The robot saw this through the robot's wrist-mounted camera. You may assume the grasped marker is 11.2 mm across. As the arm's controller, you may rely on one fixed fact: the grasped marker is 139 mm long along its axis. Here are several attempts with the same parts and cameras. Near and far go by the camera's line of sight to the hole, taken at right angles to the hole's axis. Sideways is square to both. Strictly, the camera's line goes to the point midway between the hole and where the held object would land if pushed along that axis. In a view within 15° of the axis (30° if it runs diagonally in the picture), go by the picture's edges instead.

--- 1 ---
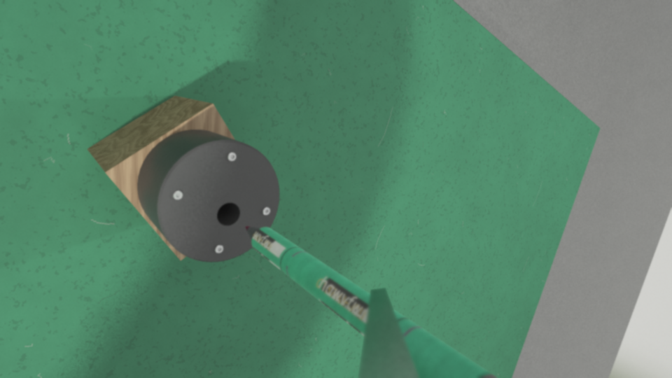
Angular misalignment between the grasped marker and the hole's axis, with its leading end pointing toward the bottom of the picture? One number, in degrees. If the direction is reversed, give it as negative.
0
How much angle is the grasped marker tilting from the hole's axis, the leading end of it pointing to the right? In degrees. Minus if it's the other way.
0
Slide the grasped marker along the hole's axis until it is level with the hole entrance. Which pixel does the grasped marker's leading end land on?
(228, 214)

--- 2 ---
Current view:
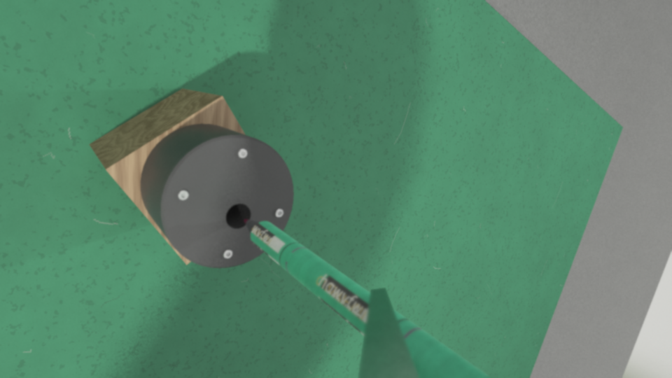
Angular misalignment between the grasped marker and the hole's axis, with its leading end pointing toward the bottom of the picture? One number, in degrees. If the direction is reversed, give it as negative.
-2
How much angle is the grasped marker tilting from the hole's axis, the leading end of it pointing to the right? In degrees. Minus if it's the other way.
-2
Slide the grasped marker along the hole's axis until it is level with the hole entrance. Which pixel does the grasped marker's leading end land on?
(243, 218)

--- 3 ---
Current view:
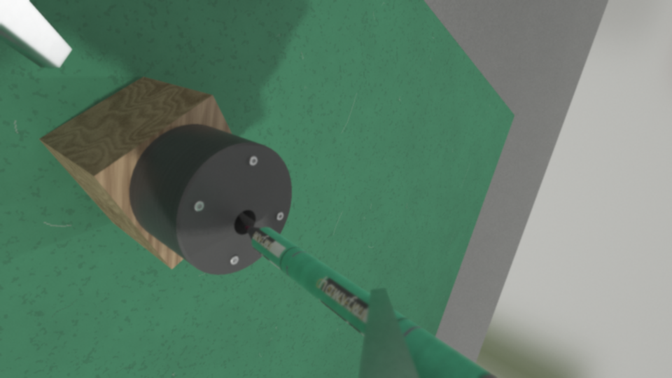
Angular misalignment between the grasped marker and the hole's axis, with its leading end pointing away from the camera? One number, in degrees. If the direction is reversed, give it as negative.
13
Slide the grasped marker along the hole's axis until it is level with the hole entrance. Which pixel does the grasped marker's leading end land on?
(246, 226)

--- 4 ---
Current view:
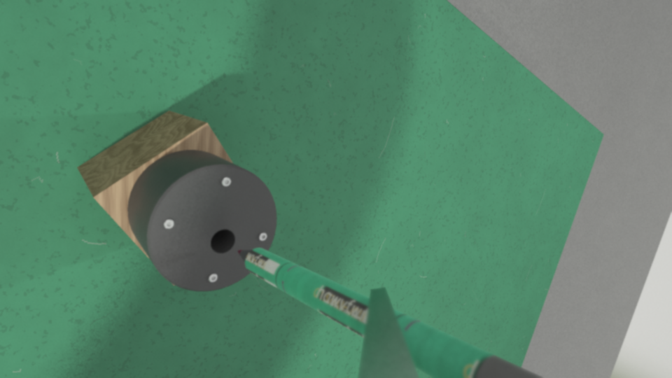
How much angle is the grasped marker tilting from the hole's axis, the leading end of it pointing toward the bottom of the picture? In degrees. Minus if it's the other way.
6
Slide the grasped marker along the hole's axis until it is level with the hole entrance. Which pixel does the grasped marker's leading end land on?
(229, 242)

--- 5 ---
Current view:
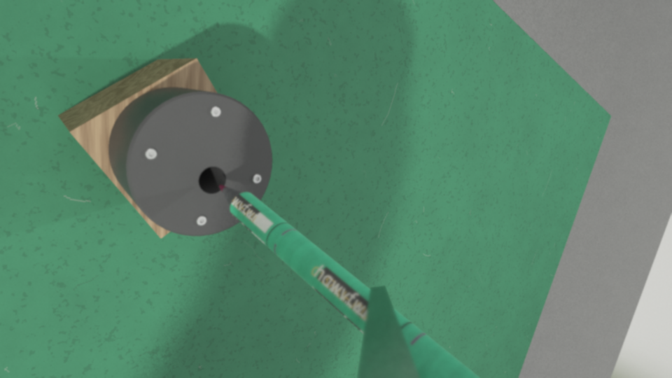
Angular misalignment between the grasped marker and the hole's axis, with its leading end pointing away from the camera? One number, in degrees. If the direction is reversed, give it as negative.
-15
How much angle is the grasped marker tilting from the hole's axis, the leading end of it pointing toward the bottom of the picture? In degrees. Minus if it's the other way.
-6
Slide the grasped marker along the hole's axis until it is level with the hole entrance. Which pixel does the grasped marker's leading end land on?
(214, 182)
